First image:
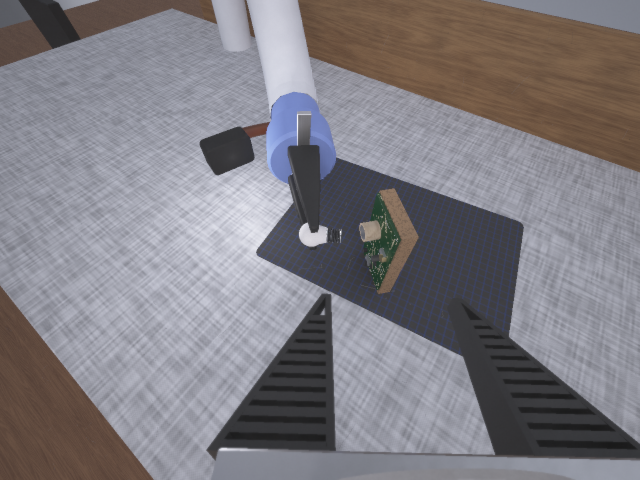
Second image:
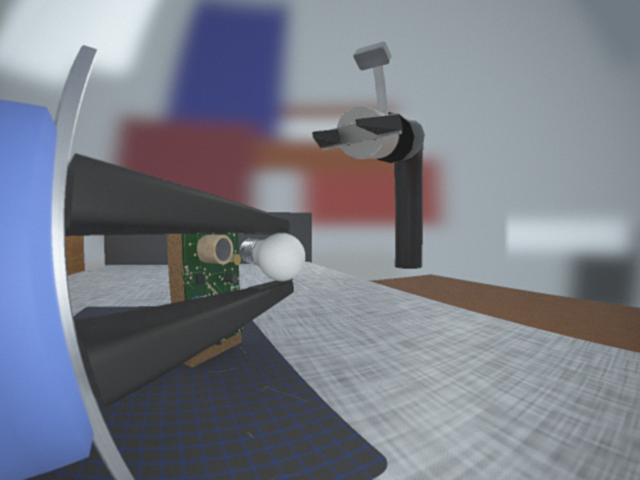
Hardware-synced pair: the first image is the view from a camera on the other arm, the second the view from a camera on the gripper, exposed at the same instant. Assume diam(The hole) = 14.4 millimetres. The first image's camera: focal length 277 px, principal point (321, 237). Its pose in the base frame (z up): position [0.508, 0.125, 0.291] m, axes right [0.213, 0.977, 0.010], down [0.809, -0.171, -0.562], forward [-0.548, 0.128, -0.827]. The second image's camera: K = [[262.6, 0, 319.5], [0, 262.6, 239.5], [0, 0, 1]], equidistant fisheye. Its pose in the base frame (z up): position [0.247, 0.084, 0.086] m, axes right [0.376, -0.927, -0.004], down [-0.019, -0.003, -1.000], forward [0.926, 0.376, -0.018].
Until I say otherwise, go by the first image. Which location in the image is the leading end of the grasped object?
(341, 236)
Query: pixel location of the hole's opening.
(362, 232)
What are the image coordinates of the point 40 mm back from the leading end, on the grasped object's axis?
(300, 233)
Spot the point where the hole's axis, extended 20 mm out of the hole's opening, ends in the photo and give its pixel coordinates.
(342, 236)
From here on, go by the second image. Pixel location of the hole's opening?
(223, 249)
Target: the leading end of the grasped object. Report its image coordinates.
(248, 250)
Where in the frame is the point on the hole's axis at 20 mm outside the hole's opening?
(248, 250)
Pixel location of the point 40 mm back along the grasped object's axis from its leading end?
(296, 260)
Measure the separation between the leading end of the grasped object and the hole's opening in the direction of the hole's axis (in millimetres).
20.3 mm
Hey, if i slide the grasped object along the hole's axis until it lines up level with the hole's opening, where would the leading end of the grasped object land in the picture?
(223, 249)
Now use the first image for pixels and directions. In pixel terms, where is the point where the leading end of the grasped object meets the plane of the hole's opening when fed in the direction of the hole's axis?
(362, 232)
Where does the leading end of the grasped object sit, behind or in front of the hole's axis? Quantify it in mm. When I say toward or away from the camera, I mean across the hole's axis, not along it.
0.0 mm
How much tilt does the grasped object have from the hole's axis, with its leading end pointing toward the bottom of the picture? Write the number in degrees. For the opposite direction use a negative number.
13
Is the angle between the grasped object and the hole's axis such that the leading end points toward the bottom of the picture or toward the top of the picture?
down
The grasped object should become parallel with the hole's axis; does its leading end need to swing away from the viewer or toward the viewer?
away
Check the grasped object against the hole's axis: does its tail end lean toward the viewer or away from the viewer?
away
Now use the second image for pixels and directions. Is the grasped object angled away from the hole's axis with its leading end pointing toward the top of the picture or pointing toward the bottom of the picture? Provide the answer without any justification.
up
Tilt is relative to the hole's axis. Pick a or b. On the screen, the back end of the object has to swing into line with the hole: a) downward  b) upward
b
